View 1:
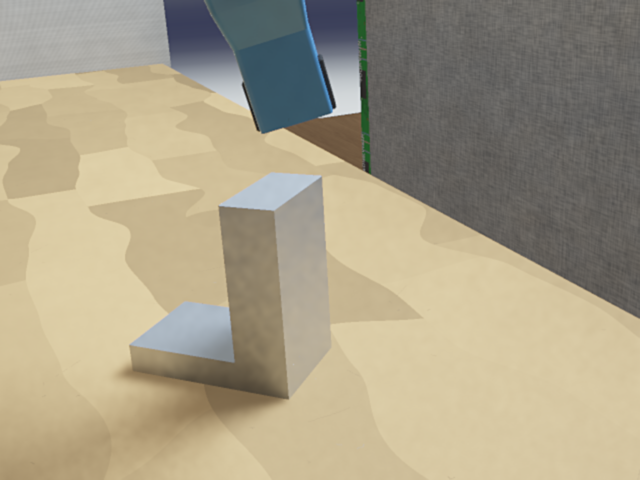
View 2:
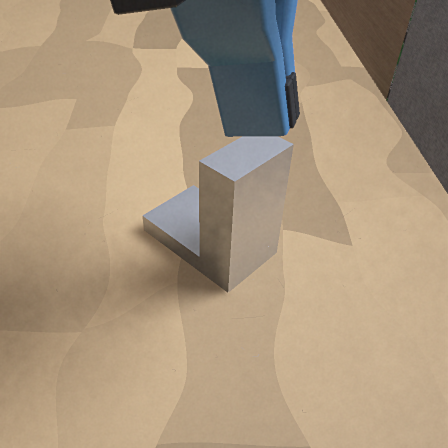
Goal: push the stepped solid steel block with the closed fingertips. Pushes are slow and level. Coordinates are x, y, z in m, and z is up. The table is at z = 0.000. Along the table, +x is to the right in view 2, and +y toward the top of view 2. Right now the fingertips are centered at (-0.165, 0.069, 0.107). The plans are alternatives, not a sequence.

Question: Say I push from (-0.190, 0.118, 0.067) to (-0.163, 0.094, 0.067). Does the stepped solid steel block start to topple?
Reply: Yes.

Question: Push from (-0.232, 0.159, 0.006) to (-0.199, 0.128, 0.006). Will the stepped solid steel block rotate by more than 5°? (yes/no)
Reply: no

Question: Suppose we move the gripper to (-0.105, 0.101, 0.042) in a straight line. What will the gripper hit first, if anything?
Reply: Nothing
